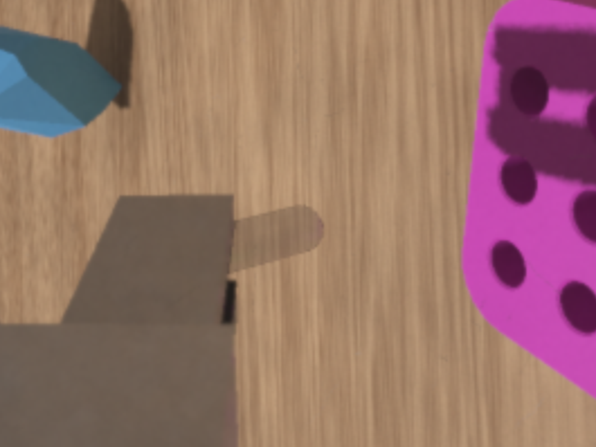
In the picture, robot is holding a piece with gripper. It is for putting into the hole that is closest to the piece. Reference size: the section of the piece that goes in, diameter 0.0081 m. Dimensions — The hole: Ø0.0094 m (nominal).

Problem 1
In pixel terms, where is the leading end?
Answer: [319, 223]
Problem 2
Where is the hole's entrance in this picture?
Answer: [516, 180]
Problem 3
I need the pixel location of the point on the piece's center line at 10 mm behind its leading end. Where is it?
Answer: [270, 236]
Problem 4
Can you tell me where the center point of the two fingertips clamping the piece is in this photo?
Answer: [180, 253]
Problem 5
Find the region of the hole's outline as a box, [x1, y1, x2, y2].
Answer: [498, 156, 535, 204]
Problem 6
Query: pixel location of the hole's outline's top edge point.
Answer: [509, 156]
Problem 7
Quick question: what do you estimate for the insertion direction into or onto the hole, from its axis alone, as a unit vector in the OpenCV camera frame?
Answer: [0.89, -0.10, 0.45]
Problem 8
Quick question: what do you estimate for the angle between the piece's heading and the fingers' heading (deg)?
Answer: 59
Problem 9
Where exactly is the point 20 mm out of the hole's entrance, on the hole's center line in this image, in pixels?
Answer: [435, 197]
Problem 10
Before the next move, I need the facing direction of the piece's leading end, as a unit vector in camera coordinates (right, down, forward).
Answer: [0.89, -0.14, 0.44]
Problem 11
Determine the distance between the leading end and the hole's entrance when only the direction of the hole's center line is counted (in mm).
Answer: 43
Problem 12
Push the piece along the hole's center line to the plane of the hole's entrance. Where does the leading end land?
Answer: [500, 184]
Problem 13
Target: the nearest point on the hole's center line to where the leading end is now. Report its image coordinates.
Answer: [332, 219]
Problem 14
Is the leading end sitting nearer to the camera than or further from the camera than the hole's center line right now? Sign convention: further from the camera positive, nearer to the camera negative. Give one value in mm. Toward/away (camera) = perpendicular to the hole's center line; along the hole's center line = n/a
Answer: 5
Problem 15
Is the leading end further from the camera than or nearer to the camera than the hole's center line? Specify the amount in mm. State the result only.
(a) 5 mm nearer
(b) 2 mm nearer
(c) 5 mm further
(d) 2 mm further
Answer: c
